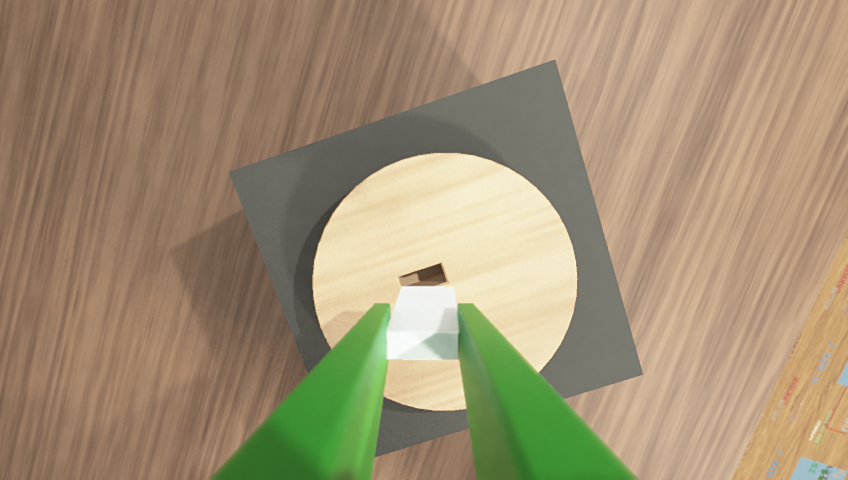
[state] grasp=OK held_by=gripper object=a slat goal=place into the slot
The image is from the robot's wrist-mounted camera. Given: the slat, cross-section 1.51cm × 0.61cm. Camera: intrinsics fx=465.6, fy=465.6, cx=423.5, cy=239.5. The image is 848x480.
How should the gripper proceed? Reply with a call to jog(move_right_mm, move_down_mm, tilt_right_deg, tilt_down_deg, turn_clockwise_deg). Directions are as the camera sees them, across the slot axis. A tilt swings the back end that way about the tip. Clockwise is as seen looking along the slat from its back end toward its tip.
jog(-1.7, 3.2, 2, 0, -18)
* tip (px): [428, 296]
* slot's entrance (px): [422, 279]
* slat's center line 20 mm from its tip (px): [425, 318]
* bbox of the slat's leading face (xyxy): [401, 286, 454, 307]

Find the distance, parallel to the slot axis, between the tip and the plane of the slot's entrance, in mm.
Unclear when looking along the axis: about 20 to 37 mm. A side view would help.
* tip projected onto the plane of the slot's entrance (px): [427, 271]
